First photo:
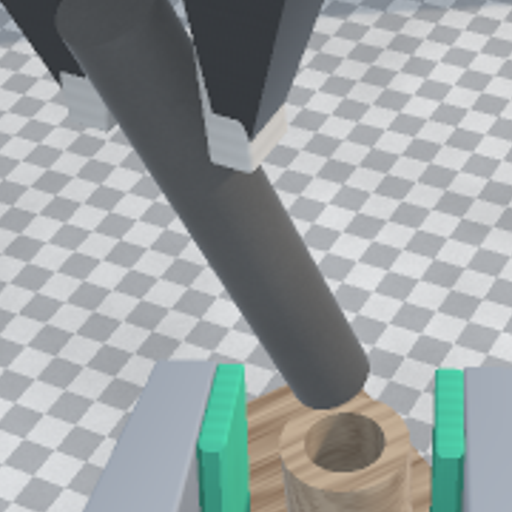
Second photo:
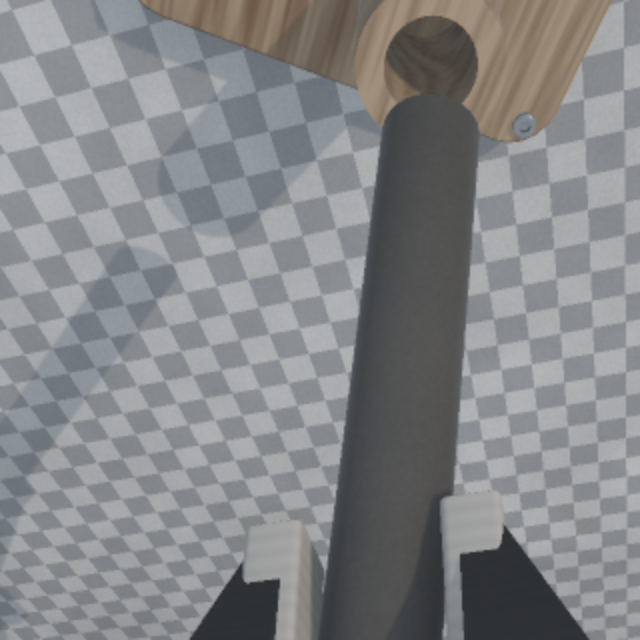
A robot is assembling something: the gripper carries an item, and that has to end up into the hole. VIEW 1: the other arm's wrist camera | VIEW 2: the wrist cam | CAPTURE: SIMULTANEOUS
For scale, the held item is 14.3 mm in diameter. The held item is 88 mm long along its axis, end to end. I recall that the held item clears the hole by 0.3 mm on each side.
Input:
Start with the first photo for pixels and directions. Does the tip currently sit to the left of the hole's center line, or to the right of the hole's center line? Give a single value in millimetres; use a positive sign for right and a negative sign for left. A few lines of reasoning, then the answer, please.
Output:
Tip at (330, 374), hole at (344, 442)
Gap along the axis ≈ 18.7 mm
Pushed straight in, it lands at (335, 446)
Its miss has a component of 9.3 px left
Scale that way ≈ 5.46 px/mm
Offset = 9.3 / 5.46 = 1.7 mm
So: -1.7

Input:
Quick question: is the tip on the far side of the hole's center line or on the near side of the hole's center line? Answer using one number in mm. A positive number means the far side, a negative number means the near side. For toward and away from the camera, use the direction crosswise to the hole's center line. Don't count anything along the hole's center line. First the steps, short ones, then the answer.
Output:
The first photo: tip at (330, 374), hole at (344, 442)
The second photo: tip at (430, 136), hole at (430, 68)
Let g be the gap along the axis, d the offset away from the first photo's camera, and s the offset to the right in the first photo
s ≈ -1.7 mm
In the first photo it looks 11.9 mm out along the axis: 0.68 g + 0.74 d = 11.9
In the second photo it looks 8.5 mm out along the axis: 0.37 g - 0.76 d - 0.54 s = 8.5
Solving: g = 18.5 mm, d = -1.0 mm
So: -1.0

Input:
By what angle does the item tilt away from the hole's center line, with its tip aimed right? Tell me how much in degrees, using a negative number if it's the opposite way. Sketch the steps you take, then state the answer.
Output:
Tip at (330, 374)
50 mm back along its center line: (220, 193)
If it were straight, that would be at (311, 136)
The difference has a component of 94.3 px left
At about 6.75 px/mm, that's 94.3 / 6.75 = 14.0 mm
Its rear end leans asin(14.0 / 50) = 16° that way, so its tip points right
So: 16

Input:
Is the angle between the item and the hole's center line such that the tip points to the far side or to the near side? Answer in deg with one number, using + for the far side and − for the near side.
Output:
10

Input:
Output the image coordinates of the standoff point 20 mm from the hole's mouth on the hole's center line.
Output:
(339, 364)

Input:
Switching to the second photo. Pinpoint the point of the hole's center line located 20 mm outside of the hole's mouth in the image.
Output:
(435, 127)

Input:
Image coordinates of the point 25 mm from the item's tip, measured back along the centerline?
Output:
(416, 275)

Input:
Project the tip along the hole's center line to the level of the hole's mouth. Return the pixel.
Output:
(426, 81)

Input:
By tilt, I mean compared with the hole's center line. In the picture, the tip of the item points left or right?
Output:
right

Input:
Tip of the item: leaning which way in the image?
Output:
Right
